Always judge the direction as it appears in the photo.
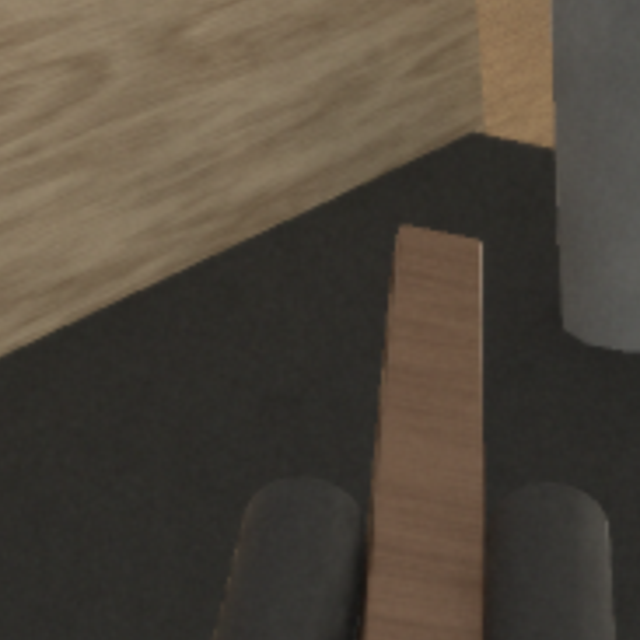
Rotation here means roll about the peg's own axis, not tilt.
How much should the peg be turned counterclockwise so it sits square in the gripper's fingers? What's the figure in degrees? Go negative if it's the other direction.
11.6

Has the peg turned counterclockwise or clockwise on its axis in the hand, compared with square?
clockwise
